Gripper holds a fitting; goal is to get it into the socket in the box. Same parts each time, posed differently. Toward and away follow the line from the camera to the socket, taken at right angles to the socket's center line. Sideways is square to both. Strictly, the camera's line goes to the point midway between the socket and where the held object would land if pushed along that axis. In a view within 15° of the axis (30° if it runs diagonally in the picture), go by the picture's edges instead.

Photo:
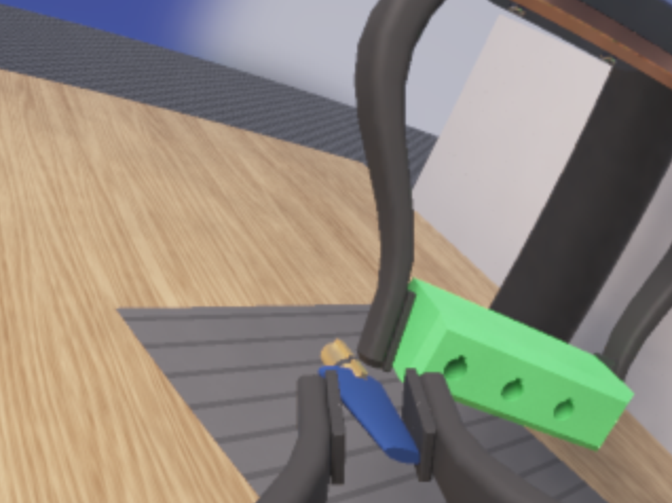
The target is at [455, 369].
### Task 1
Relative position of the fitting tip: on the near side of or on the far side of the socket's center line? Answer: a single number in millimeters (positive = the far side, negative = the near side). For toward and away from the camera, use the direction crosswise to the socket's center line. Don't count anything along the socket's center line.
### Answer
-25.4

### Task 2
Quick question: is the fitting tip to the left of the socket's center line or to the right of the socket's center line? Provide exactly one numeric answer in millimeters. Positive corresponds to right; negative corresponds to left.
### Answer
-20.7

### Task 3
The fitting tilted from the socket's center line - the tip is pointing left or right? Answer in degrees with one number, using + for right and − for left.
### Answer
-6.5

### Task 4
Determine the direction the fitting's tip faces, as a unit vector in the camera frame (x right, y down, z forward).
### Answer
[-0.26, -0.33, 0.91]

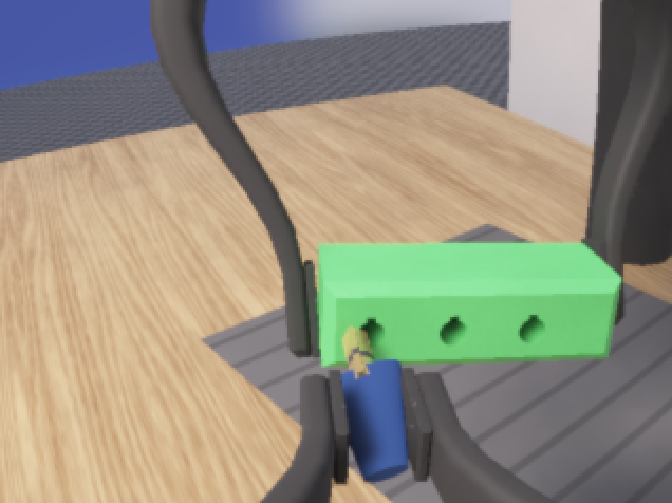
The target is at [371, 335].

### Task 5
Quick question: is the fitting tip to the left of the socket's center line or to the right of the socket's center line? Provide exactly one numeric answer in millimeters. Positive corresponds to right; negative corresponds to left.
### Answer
-3.1

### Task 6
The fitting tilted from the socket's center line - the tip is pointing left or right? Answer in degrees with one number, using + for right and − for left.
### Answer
-0.6

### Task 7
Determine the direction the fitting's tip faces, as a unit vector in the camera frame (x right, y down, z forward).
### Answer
[-0.07, -0.49, 0.87]

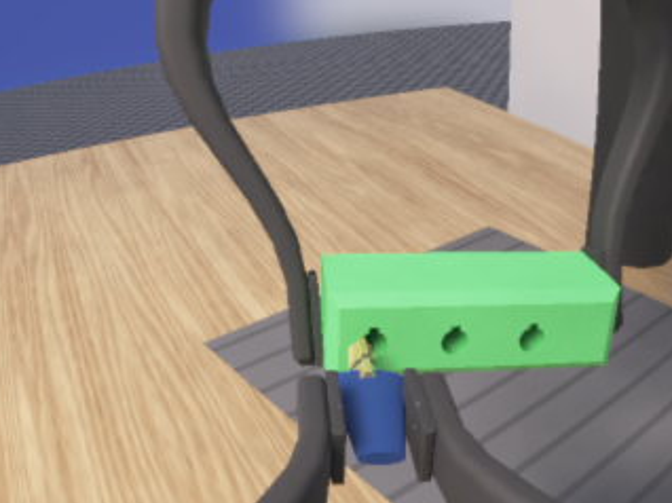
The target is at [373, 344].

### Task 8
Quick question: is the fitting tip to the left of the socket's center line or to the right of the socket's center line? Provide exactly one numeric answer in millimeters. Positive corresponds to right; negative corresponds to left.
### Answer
-2.8

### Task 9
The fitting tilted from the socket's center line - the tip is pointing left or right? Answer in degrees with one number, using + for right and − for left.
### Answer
+0.3

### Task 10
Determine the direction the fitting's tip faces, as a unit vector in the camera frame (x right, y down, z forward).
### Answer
[-0.02, -0.34, 0.94]

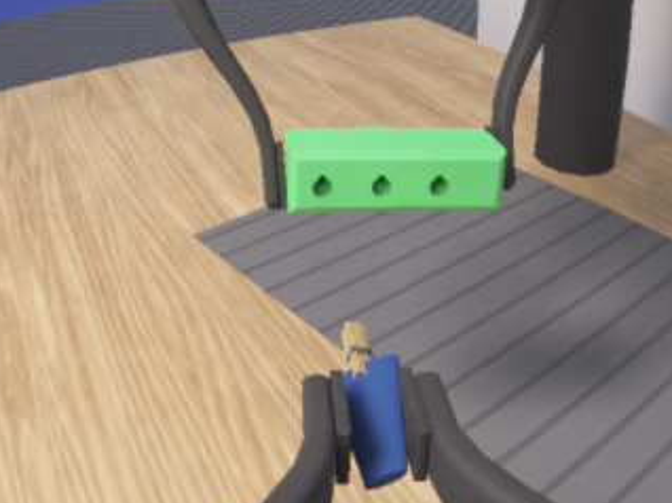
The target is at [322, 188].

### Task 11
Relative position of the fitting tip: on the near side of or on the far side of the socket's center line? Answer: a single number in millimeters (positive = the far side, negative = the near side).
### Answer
+3.7

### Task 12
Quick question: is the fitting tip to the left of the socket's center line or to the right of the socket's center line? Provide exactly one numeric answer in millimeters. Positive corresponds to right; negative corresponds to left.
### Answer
+0.2

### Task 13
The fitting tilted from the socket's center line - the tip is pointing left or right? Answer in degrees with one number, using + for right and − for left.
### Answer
-0.2

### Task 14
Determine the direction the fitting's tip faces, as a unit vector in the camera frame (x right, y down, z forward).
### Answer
[-0.08, -0.55, 0.83]

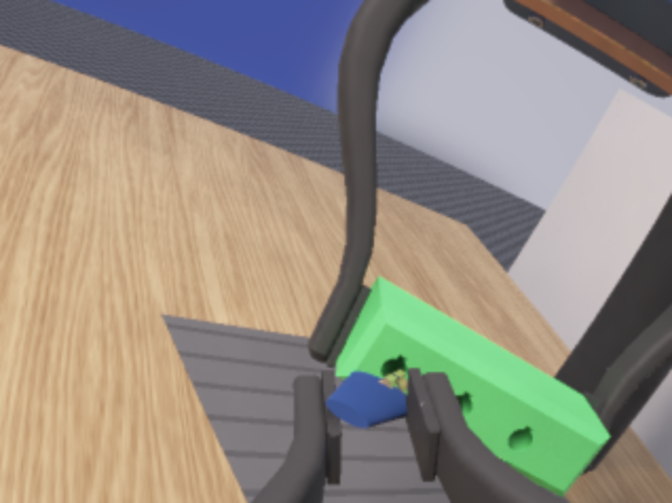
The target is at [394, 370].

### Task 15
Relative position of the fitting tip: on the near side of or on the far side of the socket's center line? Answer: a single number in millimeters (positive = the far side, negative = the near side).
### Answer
-0.2

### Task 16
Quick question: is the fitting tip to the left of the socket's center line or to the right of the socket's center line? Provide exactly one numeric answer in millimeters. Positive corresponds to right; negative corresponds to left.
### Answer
-0.1

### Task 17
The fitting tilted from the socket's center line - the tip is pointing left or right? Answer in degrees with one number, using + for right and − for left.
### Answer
+11.7

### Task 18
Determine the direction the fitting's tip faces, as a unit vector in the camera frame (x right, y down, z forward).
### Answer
[0.31, 0.02, 0.95]

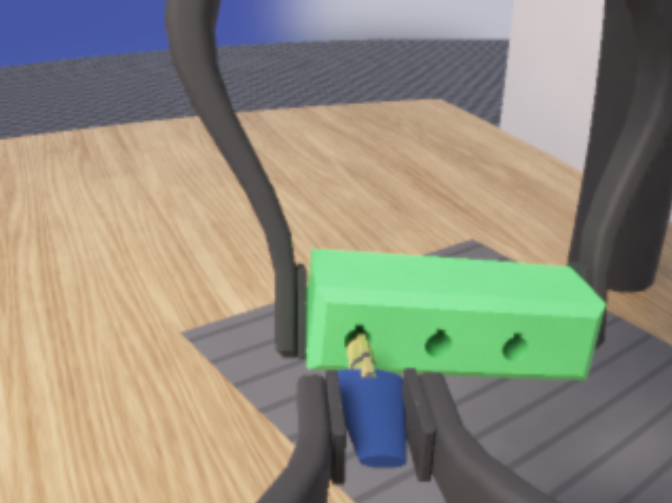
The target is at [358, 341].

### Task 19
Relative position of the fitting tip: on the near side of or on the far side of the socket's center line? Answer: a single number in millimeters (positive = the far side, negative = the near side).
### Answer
+0.1

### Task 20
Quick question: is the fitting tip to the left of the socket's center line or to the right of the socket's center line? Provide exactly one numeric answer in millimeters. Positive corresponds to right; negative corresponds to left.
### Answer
-0.1

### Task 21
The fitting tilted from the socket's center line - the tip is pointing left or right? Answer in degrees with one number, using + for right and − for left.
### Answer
0.0

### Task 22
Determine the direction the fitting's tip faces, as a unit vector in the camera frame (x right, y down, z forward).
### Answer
[-0.03, -0.37, 0.93]

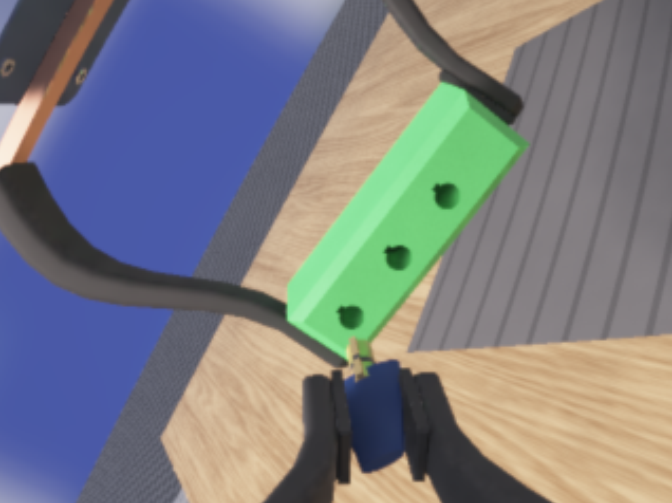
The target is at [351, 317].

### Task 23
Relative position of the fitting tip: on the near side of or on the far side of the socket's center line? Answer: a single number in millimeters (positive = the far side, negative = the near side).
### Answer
+0.1

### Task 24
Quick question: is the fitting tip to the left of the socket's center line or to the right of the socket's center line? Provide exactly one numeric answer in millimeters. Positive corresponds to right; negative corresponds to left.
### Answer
+0.1

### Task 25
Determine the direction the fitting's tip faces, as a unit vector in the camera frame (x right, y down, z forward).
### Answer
[-0.03, -0.37, 0.93]

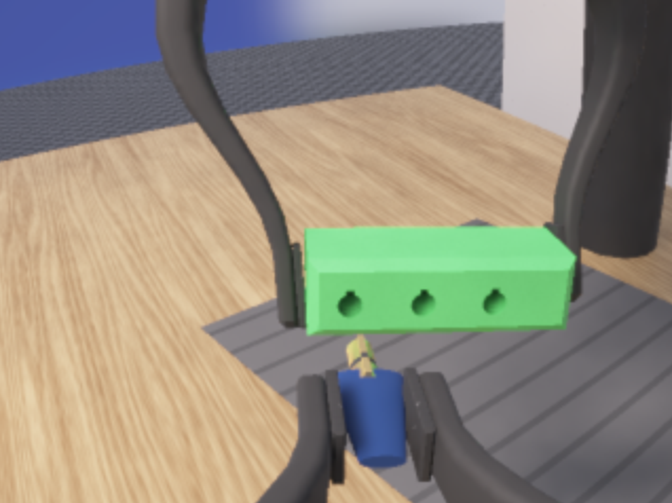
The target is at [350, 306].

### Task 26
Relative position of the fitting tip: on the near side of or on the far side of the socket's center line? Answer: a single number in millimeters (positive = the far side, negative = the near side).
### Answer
0.0

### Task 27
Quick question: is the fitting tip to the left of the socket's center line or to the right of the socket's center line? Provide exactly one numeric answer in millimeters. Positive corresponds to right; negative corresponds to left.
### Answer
0.0

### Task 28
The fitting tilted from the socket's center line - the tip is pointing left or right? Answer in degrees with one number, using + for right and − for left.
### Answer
0.0

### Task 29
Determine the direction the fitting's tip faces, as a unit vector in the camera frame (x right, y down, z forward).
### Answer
[-0.03, -0.37, 0.93]
